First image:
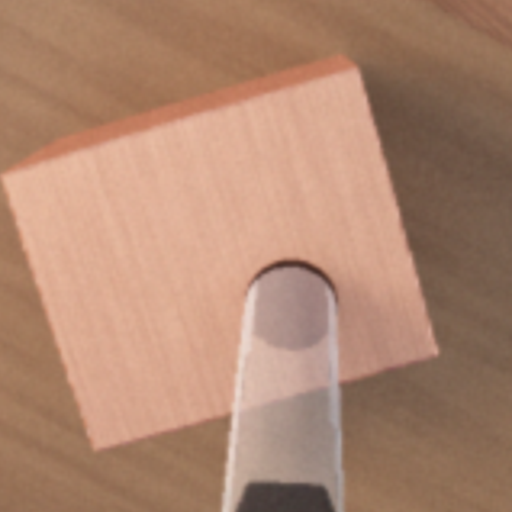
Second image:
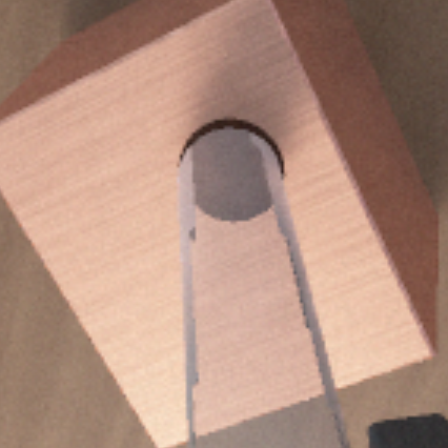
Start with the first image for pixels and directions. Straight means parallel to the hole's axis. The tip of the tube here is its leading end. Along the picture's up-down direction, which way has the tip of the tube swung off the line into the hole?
Upward
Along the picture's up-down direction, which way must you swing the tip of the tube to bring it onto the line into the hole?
Downward
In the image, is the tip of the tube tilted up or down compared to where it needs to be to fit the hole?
up
